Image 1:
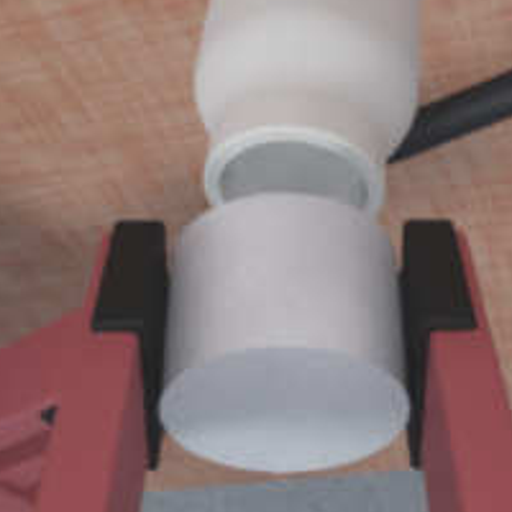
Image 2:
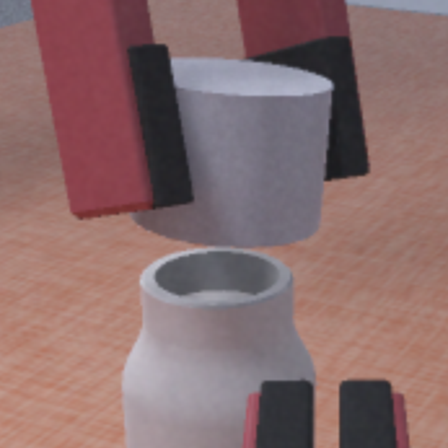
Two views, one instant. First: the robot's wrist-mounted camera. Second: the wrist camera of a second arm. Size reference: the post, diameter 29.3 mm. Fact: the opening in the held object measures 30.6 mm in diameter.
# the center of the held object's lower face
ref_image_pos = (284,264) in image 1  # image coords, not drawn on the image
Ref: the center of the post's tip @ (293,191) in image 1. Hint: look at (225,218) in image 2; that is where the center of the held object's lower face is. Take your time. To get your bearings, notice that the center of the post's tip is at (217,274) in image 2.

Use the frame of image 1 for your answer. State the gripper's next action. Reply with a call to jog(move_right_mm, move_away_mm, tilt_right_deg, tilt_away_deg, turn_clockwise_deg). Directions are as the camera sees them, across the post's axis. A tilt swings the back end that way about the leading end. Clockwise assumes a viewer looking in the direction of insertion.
jog(0.0, -3.2, -6, 1, 0)
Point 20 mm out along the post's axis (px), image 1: (280,293)
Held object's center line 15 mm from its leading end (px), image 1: (284,346)
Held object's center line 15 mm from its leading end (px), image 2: (230,138)
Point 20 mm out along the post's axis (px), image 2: (214,174)
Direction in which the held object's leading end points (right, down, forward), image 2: [-0.10, 0.92, 0.39]
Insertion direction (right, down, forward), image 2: [-0.03, 0.89, 0.46]
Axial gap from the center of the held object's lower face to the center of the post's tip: 12.3 mm
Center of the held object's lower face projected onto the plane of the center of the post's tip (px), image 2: (226,279)
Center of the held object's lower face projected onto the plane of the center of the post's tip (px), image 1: (291,204)
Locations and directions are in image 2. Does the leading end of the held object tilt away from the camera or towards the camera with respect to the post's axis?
Towards
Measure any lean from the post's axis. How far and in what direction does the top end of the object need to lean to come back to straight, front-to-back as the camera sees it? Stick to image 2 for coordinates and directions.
4° toward the camera
